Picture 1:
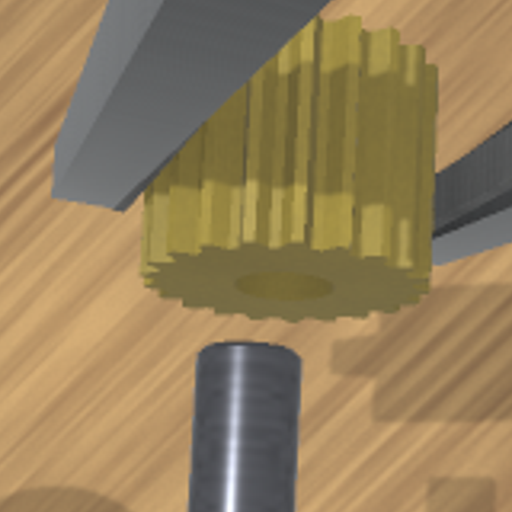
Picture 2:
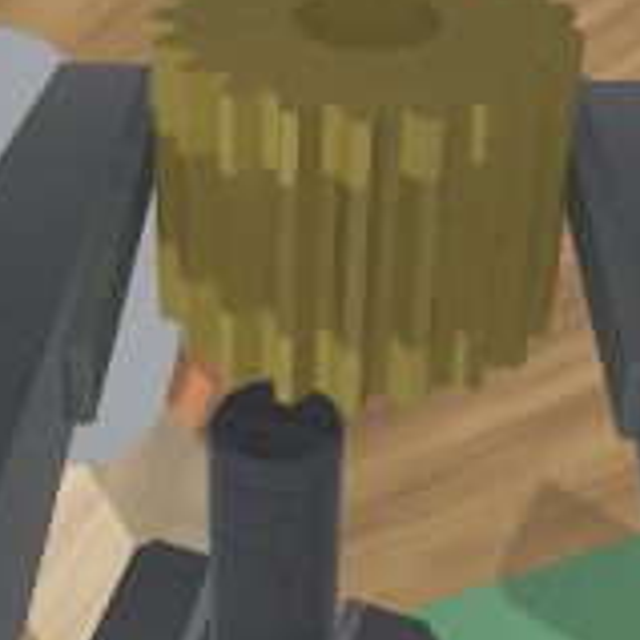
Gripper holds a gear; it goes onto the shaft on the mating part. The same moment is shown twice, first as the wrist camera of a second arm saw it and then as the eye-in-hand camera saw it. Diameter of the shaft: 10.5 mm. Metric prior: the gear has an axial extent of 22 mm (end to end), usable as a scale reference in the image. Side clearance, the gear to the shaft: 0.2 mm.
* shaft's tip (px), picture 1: x=249, y=351
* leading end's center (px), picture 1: x=284, y=286
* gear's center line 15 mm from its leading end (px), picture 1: x=291, y=149
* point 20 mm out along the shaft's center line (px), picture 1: x=260, y=155
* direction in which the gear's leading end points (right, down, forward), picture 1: [-0.05, 1.00, -0.08]
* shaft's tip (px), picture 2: x=276, y=418
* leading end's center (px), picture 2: x=356, y=280
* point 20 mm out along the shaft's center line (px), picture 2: x=280, y=194
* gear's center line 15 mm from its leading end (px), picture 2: x=363, y=110
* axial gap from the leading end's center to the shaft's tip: 8.8 mm
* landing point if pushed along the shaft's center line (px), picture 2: x=352, y=371
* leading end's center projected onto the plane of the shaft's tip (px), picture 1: x=280, y=368
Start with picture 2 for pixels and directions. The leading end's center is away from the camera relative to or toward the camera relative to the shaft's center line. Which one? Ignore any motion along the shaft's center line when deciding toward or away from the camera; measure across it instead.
away
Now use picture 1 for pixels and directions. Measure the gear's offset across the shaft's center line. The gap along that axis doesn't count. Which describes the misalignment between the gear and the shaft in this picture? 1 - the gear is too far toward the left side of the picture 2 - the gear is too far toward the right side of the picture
2
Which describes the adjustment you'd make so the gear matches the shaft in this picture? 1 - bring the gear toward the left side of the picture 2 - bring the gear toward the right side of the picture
1
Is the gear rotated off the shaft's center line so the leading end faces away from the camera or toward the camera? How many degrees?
0°
